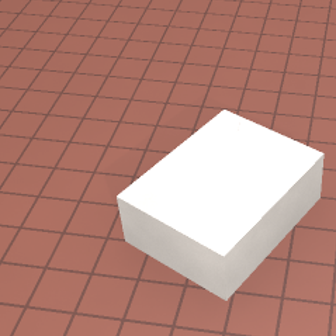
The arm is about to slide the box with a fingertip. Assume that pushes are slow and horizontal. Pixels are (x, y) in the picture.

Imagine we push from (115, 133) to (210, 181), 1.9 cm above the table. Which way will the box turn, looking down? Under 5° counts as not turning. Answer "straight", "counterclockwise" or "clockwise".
straight
